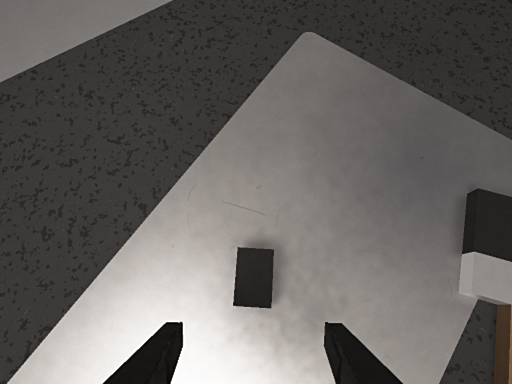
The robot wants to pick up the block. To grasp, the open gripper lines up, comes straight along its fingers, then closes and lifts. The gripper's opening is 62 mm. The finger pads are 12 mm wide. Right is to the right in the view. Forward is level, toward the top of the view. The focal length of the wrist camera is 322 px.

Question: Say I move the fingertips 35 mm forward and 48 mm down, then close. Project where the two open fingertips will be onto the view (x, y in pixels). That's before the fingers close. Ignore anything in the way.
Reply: [203, 264] and [304, 264]

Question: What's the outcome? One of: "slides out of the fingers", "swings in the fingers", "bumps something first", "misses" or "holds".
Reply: holds

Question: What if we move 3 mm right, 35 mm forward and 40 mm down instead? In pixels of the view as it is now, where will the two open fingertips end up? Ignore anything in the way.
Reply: [205, 263] and [310, 263]

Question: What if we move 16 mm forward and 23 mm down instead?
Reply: [194, 296] and [313, 296]

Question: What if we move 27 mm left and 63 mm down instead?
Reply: [160, 323] and [260, 324]

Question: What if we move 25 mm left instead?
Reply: [126, 333] and [267, 333]

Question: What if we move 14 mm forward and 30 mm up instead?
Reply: [169, 299] and [338, 300]
